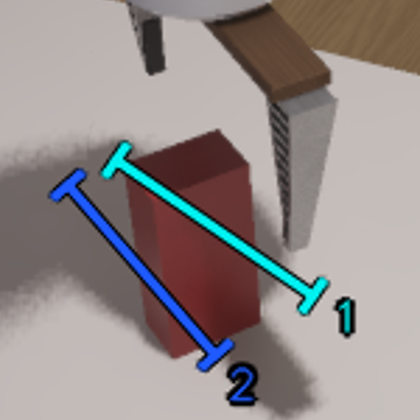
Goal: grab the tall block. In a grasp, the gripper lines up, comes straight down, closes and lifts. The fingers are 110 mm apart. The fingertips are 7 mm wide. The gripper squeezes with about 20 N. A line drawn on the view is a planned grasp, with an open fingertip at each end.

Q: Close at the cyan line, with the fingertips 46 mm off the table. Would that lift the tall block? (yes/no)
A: yes
